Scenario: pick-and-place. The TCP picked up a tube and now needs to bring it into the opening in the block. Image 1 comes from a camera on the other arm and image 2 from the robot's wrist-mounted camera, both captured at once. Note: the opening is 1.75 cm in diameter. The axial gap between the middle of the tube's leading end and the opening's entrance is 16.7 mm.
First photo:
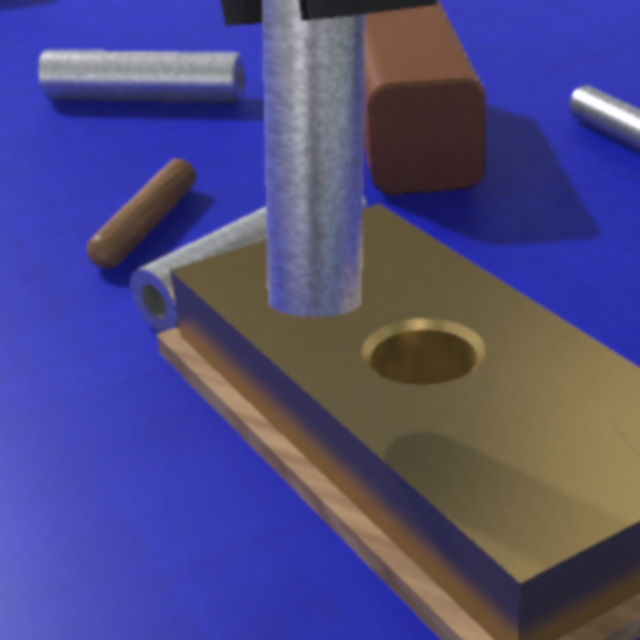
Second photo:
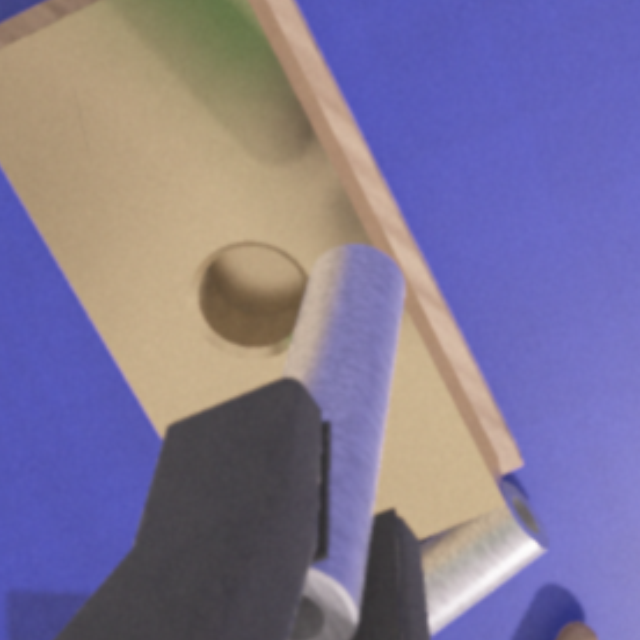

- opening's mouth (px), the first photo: (423, 350)
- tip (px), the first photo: (314, 301)
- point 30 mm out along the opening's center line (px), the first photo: (419, 178)
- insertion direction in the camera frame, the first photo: [0.02, 0.81, 0.58]
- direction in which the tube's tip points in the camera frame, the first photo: [-0.03, 0.92, 0.40]
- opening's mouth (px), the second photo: (251, 301)
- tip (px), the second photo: (357, 285)
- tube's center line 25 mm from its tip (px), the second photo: (332, 403)
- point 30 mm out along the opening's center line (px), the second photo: (221, 394)
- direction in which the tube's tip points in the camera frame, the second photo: [0.09, -0.44, 0.89]
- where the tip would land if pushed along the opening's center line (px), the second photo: (361, 242)
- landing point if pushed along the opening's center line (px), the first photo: (322, 395)

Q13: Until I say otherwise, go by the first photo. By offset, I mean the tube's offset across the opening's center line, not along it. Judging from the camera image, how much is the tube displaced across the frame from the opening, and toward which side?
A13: 16.3 mm toward the left

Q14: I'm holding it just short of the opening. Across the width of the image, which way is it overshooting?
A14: To the left.

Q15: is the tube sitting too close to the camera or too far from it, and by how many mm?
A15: too close to the camera, 11.6 mm

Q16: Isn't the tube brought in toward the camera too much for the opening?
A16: Yes

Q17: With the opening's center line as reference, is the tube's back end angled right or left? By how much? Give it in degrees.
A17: right, 3.7°

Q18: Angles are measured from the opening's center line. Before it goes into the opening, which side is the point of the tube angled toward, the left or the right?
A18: It's angled toward the left.

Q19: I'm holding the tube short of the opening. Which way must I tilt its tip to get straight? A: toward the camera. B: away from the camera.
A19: B

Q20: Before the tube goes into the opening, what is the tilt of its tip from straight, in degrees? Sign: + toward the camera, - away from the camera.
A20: +11.9°

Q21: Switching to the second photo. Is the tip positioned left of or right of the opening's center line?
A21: right

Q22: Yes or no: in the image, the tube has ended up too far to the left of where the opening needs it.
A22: No
